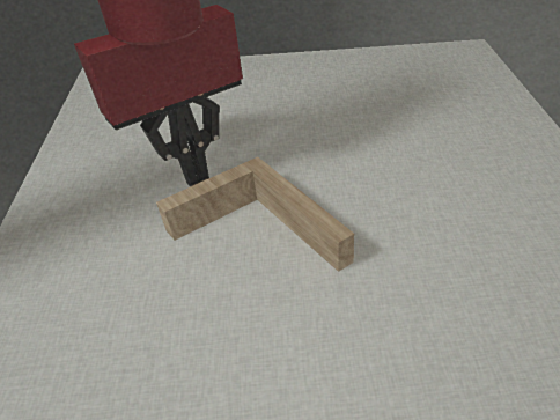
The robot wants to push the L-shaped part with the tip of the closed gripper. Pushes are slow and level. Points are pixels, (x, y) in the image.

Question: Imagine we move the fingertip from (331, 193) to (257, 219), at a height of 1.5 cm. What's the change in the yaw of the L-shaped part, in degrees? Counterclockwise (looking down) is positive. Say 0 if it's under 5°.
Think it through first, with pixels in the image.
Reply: In the image, it goes mostly left.
The center of mass is at (261, 206).
The push's line passes below the center of mass.
Pushing left, below the center of mass, turns it clockwise.
Answer: -14
